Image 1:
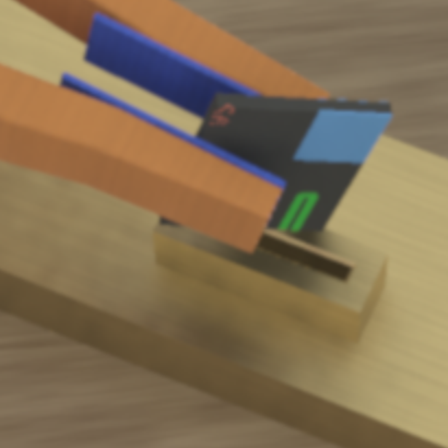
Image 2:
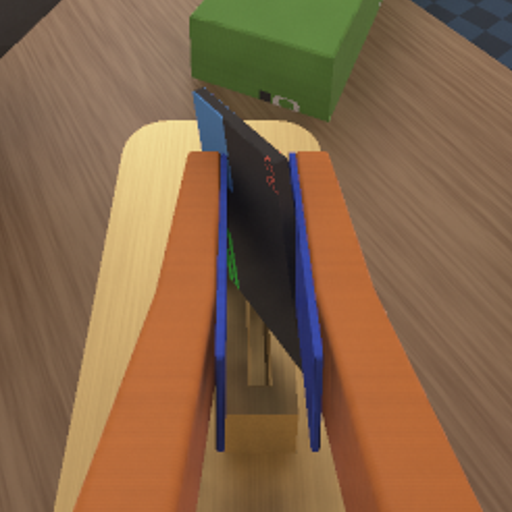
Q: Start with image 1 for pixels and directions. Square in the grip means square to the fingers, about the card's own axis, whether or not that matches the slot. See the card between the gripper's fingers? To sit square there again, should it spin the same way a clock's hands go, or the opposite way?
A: It should spin the same way as a clock's hands, by 29°.
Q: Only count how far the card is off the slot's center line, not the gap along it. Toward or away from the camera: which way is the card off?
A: Away from the camera
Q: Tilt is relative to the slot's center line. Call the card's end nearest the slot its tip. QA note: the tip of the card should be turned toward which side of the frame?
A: Right
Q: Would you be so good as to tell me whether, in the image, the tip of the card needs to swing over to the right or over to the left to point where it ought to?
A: It needs to swing 16° over to the right.
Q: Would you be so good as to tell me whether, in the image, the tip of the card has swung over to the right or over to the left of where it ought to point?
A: It has swung 16° over to the left.
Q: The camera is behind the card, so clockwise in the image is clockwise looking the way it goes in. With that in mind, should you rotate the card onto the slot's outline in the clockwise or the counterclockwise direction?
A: Rotate it in the clockwise direction.
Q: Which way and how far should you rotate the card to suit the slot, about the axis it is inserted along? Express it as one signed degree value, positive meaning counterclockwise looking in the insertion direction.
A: -30°
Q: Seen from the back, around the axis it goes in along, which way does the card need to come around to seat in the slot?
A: Clockwise
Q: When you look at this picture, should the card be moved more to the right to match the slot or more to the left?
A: right
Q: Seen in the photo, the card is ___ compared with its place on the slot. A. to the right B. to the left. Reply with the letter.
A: B
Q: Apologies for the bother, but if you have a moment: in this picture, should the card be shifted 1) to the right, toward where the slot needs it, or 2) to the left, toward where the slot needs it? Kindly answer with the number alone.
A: 1
